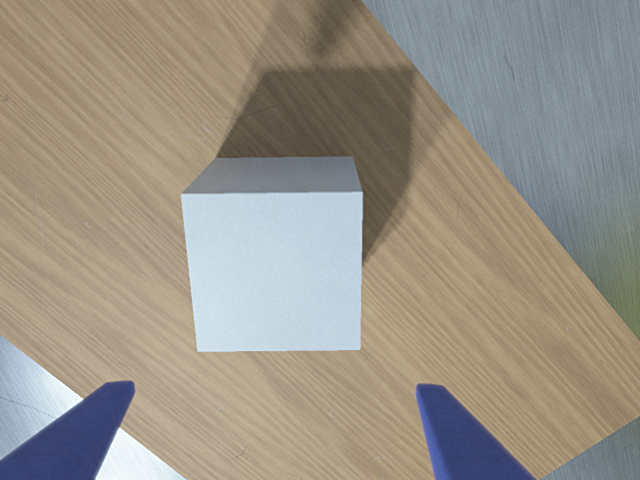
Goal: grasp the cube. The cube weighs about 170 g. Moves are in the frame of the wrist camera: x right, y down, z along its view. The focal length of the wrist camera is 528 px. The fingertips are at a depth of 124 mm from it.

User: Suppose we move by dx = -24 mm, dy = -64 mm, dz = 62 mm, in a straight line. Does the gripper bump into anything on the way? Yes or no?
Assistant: Yes
